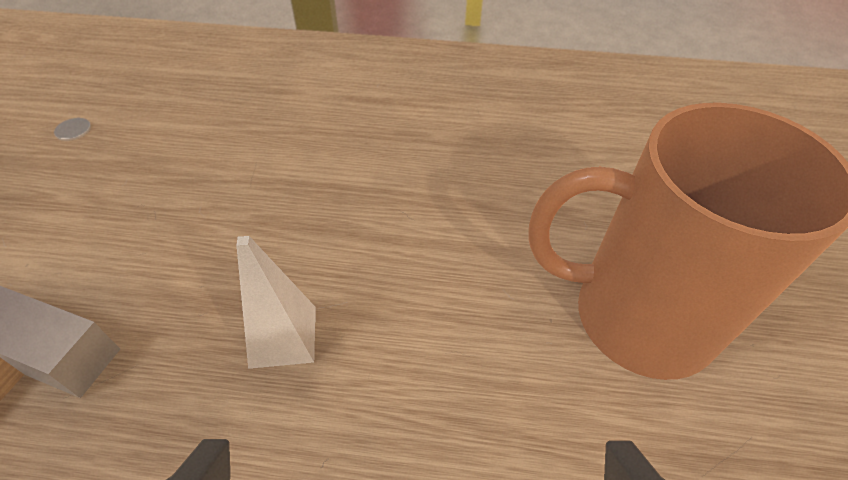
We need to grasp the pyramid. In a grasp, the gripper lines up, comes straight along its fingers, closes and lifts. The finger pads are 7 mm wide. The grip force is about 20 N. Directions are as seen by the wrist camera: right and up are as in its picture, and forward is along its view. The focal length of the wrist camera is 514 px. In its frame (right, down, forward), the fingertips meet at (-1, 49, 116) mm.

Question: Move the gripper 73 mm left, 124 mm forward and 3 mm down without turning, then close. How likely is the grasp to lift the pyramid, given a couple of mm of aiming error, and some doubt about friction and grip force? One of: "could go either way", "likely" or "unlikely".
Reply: unlikely
